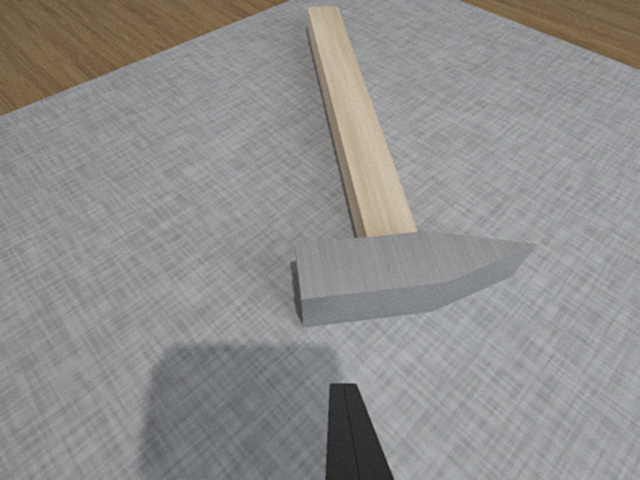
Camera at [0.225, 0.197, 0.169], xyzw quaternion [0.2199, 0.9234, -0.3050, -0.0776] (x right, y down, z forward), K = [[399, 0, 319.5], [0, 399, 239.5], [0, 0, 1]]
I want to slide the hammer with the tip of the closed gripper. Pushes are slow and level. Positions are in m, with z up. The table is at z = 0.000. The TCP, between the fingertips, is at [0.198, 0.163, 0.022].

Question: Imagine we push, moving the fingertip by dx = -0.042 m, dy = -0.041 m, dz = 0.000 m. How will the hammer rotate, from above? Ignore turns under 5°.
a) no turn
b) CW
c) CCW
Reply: a

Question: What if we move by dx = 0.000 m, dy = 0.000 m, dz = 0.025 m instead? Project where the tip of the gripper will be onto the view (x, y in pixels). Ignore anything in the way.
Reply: [347, 364]

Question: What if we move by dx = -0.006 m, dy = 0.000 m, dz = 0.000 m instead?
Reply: [356, 380]

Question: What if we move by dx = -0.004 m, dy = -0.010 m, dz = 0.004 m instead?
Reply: [340, 356]

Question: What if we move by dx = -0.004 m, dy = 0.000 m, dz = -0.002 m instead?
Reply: [351, 384]

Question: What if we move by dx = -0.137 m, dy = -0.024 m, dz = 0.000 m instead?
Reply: [565, 212]

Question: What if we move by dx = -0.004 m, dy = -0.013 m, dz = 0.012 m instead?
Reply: [338, 340]
